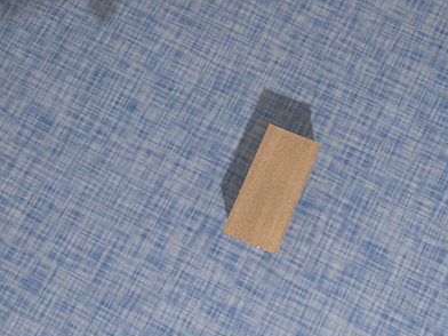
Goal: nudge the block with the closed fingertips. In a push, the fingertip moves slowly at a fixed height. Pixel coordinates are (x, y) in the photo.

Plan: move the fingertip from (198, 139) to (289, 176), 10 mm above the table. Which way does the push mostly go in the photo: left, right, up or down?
right

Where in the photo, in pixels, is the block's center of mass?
(272, 191)

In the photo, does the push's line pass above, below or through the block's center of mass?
Above it

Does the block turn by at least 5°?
Yes.
